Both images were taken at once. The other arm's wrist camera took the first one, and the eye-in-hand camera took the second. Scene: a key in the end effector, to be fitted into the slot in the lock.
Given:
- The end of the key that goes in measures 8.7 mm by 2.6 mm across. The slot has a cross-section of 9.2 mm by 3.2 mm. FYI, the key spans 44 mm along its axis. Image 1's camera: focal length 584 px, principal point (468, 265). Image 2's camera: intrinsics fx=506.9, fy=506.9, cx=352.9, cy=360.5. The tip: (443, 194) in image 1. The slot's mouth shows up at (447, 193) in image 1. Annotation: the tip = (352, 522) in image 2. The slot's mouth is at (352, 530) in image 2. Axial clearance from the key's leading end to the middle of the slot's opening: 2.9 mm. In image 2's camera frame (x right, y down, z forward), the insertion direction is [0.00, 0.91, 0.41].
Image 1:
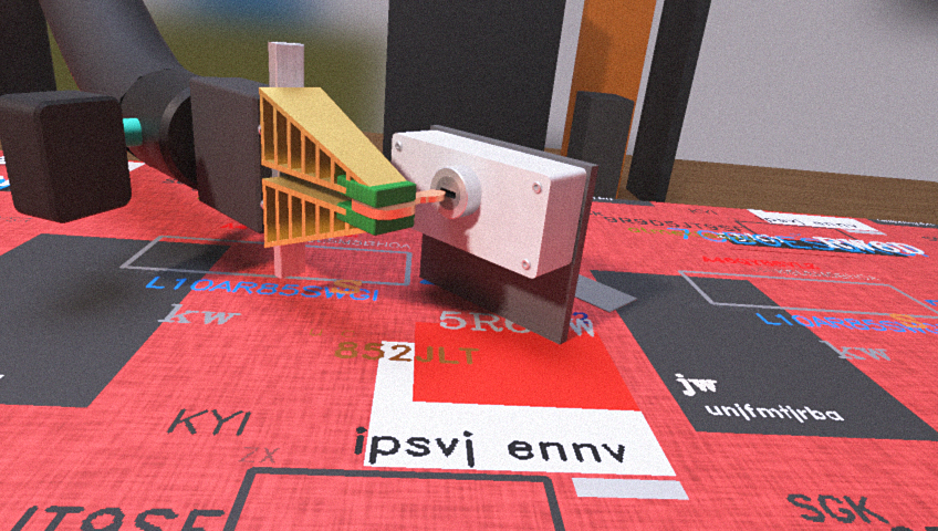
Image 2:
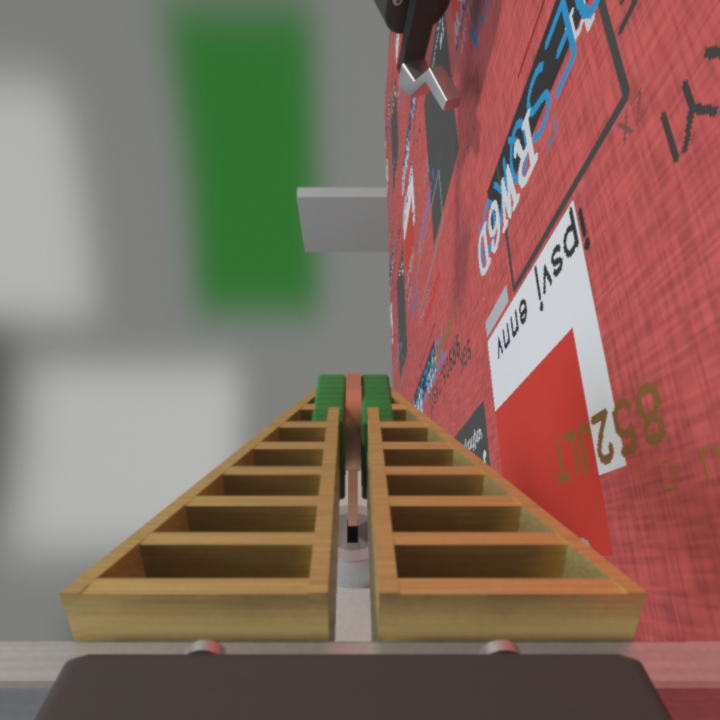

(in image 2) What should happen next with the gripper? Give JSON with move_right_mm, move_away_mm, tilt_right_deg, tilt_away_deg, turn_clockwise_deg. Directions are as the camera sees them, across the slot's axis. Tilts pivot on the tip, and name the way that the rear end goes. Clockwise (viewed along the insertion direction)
{"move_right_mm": 0.0, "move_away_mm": 0.1, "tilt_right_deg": 0, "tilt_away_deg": 0, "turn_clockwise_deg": 0}
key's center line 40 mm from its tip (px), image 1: (369, 208)
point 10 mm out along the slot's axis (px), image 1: (431, 196)
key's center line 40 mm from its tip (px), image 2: (353, 395)
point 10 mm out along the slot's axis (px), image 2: (352, 502)
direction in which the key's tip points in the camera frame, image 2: [-0.01, 0.91, 0.41]
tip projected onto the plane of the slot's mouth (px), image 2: (352, 531)
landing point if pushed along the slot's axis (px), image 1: (447, 193)
